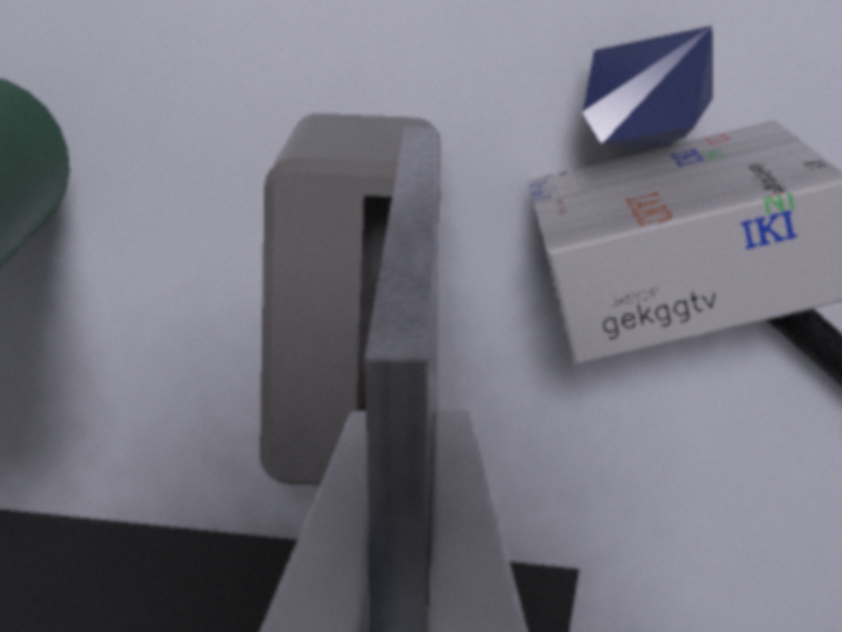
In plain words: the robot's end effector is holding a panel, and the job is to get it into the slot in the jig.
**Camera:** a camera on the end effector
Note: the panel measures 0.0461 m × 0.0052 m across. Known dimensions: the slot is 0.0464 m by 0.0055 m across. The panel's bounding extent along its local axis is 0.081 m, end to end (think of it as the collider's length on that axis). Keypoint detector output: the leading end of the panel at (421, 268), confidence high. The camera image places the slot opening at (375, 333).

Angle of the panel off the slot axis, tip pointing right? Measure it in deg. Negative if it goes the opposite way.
0
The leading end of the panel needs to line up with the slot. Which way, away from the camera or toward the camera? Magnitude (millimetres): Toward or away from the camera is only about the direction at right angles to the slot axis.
away, 12.0 mm
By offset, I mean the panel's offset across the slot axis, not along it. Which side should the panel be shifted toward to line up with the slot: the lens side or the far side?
the far side
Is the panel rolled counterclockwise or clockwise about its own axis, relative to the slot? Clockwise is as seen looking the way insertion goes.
counterclockwise
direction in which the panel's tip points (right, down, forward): [-0.01, -0.19, 0.98]
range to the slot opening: 18.0 cm
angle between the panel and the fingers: 1°
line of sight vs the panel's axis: 21°
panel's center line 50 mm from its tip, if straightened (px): (412, 427)
